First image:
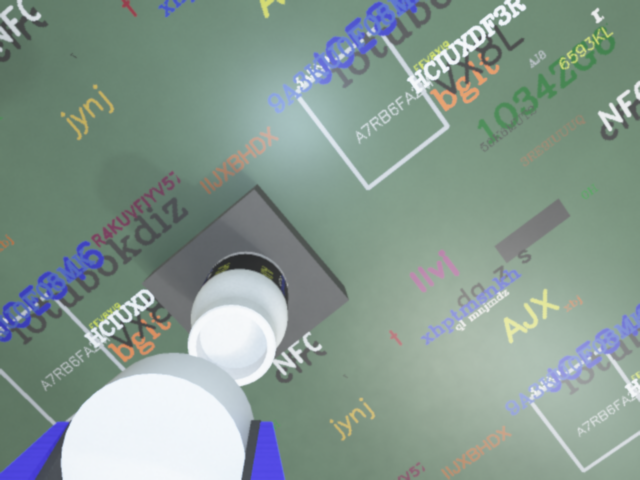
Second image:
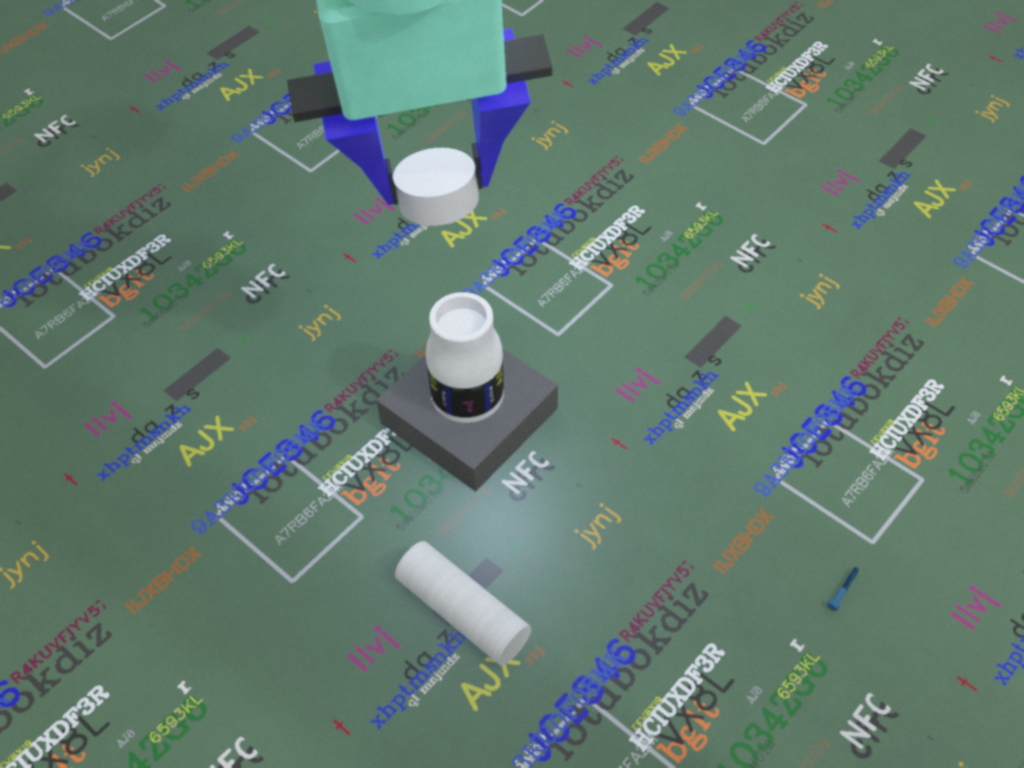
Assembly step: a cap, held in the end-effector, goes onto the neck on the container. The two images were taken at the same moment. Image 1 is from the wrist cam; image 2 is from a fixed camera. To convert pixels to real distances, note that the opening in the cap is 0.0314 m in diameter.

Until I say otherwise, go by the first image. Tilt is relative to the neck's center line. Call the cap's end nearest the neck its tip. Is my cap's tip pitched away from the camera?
Yes.

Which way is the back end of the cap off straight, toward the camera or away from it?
Toward the camera, by 8°.

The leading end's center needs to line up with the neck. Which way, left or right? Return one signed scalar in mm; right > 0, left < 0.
7

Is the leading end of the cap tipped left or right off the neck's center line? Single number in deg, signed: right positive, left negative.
6

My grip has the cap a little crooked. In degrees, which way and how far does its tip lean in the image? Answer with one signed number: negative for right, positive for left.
-6°

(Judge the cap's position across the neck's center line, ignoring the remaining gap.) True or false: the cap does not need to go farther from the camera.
False

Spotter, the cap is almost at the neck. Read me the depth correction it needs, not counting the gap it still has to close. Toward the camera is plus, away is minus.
-8 mm
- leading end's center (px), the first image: (175, 431)
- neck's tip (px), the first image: (231, 347)
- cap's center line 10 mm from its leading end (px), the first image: (161, 451)
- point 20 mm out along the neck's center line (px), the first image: (224, 373)
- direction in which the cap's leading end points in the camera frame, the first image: [0.00, -0.05, 1.00]
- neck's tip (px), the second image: (461, 316)
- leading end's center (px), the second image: (439, 201)
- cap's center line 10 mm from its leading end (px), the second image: (435, 182)
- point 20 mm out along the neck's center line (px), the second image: (458, 288)
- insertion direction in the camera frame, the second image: [0.02, 0.59, 0.81]
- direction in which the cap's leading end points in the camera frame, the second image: [0.10, 0.70, 0.71]
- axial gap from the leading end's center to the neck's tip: 67 mm
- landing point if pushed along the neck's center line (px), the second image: (448, 301)
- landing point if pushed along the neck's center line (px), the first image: (217, 320)

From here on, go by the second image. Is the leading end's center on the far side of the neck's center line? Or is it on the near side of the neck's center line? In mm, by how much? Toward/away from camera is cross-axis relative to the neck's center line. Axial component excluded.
9 mm to the far side

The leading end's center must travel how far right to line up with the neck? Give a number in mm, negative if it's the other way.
5
